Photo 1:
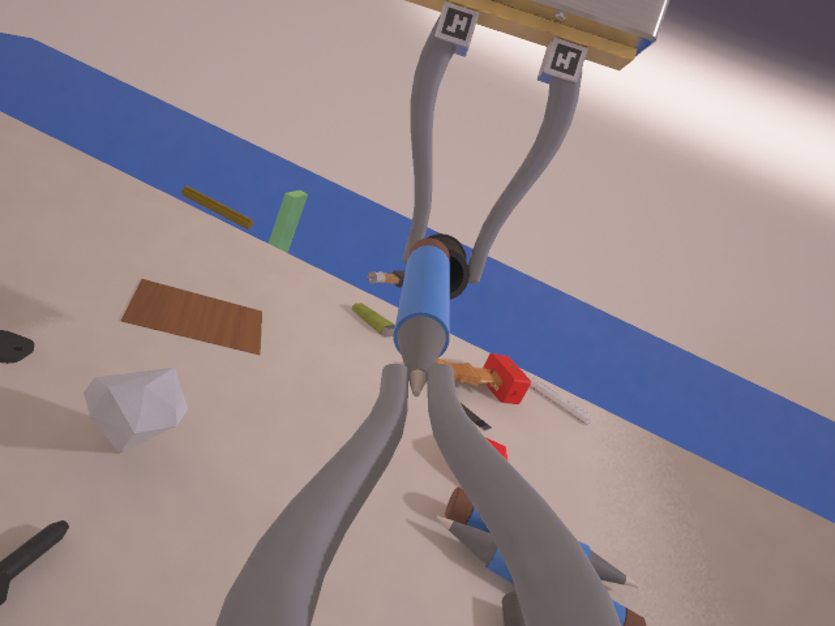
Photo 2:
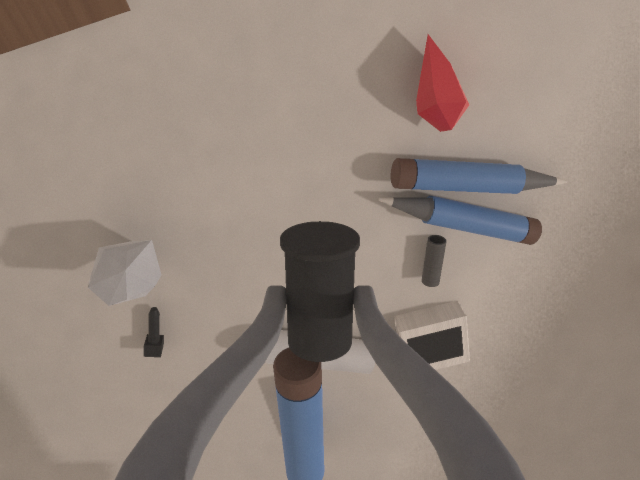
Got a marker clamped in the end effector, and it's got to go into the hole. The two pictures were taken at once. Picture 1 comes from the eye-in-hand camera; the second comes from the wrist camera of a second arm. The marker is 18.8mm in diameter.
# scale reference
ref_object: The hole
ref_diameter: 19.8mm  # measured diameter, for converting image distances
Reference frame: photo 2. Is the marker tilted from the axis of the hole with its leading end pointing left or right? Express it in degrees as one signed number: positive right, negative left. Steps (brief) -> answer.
Leading end at (297, 362)
50 mm back along its center line: (302, 434)
If it were straight, that would be at (299, 453)
The difference has a component of 2.8 px right
At about 2.26 px/mm, that's 2.8 / 2.26 = 1.2 mm
Its back end leans asin(1.2 / 50) = 1° that way, so its leading end points left
Final answer: -1
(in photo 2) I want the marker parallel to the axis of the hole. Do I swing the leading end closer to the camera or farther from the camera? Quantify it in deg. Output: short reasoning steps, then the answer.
Leading end at (297, 362)
50 mm back along its center line: (302, 434)
If it were straight, that would be at (299, 453)
The difference has a component of 17.2 px farther from the camera
At about 1.88 px/mm, that's 17.2 / 1.88 = 9.1 mm
Its back end leans asin(9.1 / 50) = 10° that way, so its leading end points closer to the camera
Final answer: 10° farther
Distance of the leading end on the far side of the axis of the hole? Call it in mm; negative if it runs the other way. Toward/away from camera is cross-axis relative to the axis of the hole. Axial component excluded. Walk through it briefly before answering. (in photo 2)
Leading end at (297, 362), hole at (319, 340)
Gap along the axis ≈ 5.3 mm
Pushed straight in, it lands at (296, 351)
Its miss has a component of 11.0 px closer to the camera
Scale that way ≈ 1.65 px/mm
Offset = 11.0 / 1.65 = 6.7 mm
Final answer: -6.7
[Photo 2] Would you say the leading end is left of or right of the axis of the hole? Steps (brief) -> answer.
Leading end at (297, 362), hole at (319, 340)
Gap along the axis ≈ 5.3 mm
Pushed straight in, it lands at (296, 351)
Its miss has a component of 23.2 px left
Scale that way ≈ 2.58 px/mm
Offset = 23.2 / 2.58 = 9.0 mm
Final answer: left
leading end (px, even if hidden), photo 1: (429, 257)
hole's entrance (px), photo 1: (442, 274)
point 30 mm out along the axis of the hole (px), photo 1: (444, 287)
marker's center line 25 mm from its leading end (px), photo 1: (427, 276)
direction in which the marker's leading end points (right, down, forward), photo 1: [0.05, -0.41, 0.91]
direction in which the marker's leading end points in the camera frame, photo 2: [-0.02, -0.81, -0.59]
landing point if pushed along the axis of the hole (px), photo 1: (428, 255)
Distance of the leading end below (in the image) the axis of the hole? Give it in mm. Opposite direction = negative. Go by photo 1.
-9.2
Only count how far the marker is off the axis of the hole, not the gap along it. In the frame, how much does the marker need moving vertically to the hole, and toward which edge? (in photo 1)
9.2 mm, toward the bottom edge
